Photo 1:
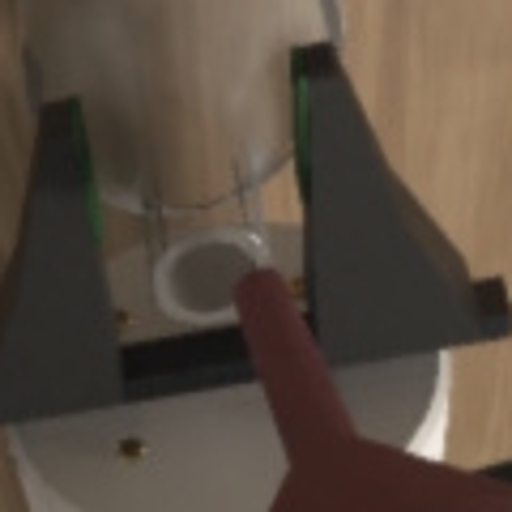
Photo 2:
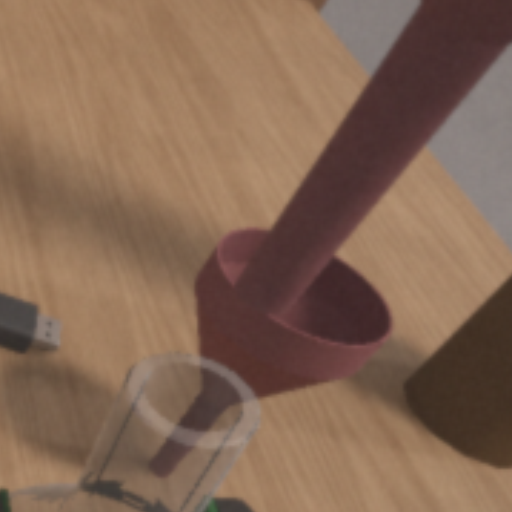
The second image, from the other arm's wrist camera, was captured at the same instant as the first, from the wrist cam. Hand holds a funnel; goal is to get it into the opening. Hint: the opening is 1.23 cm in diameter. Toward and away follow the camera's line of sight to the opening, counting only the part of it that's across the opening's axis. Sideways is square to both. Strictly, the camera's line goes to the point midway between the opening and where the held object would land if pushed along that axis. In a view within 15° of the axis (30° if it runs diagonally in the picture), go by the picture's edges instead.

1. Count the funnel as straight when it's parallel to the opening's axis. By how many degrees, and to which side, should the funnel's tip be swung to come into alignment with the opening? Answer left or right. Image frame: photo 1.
8 degrees, right
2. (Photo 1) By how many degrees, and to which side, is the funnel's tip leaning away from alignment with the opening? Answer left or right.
8 degrees, left
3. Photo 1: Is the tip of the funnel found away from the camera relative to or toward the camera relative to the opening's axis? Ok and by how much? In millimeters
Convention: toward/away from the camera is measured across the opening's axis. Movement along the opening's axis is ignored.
Toward, 5.8 mm
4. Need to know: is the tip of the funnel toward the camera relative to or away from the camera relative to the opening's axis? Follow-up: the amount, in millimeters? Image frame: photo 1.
Toward, 5.8 mm
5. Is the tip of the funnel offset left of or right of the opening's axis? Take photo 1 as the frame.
Right
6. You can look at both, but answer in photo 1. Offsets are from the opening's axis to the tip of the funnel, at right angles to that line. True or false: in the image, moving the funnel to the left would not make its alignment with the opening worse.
True
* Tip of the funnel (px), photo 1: (257, 289)
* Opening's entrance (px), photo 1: (211, 278)
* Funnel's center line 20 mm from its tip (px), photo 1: (301, 395)
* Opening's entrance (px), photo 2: (193, 396)
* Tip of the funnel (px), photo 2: (261, 296)
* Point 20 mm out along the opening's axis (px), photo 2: (270, 257)
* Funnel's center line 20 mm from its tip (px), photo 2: (381, 134)
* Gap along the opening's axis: 10.6 mm
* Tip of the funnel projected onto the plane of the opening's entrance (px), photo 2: (222, 364)
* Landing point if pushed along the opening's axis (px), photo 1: (248, 235)
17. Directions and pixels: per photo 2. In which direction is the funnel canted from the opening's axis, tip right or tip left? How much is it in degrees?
Left, 7 degrees
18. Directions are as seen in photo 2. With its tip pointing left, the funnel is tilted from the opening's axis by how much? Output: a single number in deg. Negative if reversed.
7
